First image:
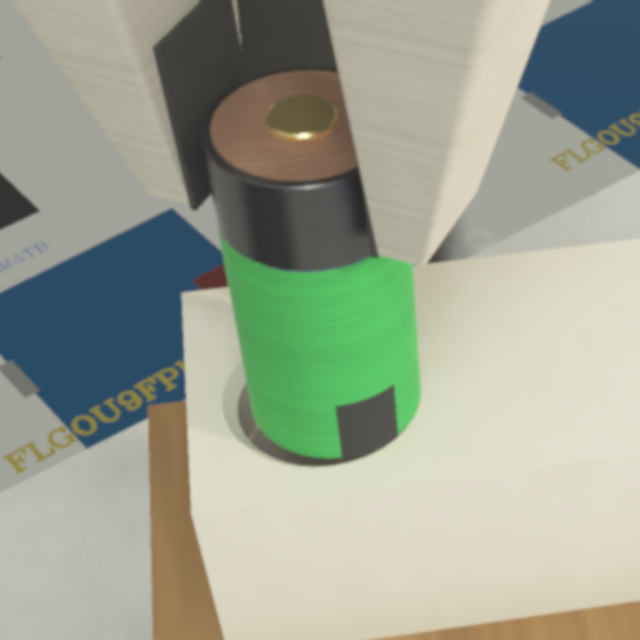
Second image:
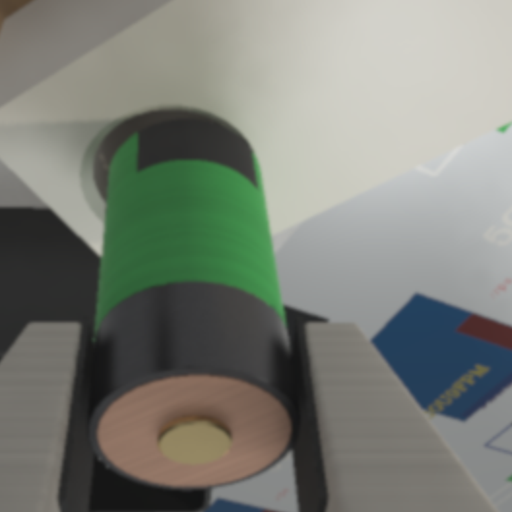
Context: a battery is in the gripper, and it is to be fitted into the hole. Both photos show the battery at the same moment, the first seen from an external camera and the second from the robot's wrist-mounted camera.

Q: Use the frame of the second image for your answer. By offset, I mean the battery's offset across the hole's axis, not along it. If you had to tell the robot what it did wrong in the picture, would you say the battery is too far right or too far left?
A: I'd say it's too far right.
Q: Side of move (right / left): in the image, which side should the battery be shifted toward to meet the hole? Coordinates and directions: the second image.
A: Left
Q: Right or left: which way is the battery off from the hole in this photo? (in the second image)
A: It's off to the right.
